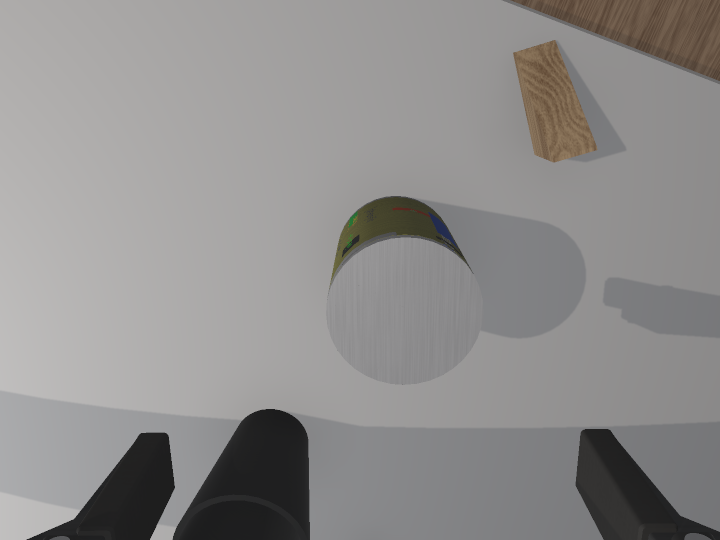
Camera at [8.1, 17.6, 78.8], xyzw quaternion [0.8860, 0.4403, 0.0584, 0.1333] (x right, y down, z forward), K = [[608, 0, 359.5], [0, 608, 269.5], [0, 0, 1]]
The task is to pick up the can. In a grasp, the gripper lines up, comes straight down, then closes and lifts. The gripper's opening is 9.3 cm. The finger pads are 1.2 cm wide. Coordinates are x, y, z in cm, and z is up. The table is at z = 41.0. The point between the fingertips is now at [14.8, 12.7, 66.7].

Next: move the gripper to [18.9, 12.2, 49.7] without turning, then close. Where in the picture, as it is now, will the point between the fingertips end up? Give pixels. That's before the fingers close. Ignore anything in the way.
[410, 326]

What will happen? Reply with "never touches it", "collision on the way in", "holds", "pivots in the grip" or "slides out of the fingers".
holds

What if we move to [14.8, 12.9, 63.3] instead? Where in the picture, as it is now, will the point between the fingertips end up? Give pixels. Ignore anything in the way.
[377, 386]

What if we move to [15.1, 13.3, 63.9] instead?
[397, 396]

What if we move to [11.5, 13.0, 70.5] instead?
[263, 449]
